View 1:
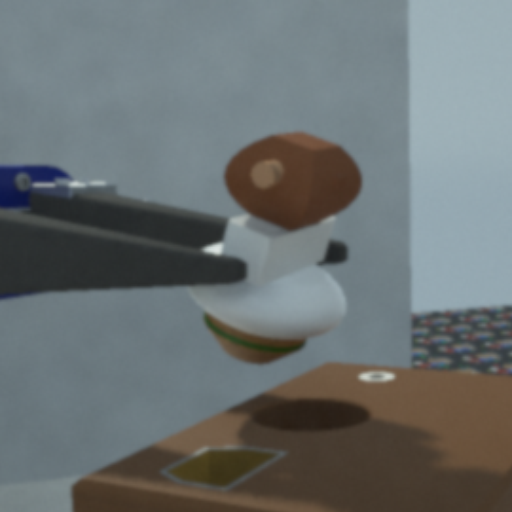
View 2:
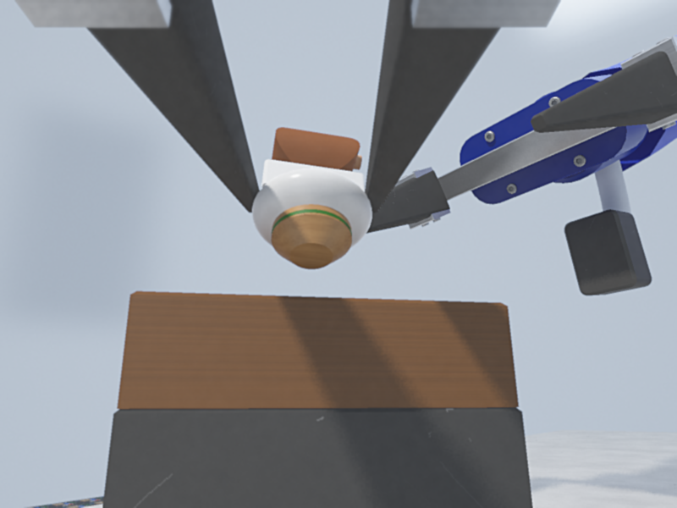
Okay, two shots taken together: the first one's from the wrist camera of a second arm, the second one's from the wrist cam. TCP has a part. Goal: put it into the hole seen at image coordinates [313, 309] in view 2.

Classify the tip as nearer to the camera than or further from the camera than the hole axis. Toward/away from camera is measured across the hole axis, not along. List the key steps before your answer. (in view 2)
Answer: View 2: tip at [311, 256], hole at [313, 309]
View 1: tip at [248, 351], hole at [311, 413]
Let g be the gap along the axis, d the offset away from view 2's camera, and s the offset to the right in view 2
s ≈ -0.8 mm
In view 2 it looks 13.9 mm out along the axis: 0.98 g - 0.19 d = 13.9
In view 1 it looks -12.7 mm across the axis (right is positive): 0.83 d - 0.56 s = -12.7
Solving: g = 11.1 mm, d = -15.8 mm
Answer: nearer
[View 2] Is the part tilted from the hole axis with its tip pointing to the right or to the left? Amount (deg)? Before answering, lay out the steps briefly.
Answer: Tip at [311, 256]
30 mm back along its center line: [312, 178]
If it were straight, that would be at [312, 154]
The difference has a component of 0.9 px to the right
At about 3.43 px/mm, that's 0.9 / 3.43 = 0.3 mm
Its upper end leans asin(0.3 / 30) = 1° that way, so its tip points to the left
Answer: left, 1°
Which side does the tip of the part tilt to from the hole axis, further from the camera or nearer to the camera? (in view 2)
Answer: nearer
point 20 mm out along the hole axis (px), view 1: [308, 314]
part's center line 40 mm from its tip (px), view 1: [299, 168]
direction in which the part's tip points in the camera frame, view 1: [-0.26, 0.89, 0.37]
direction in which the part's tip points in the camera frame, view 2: [0.01, 0.79, -0.62]
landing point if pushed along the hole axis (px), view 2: [311, 298]
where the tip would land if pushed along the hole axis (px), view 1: [250, 402]
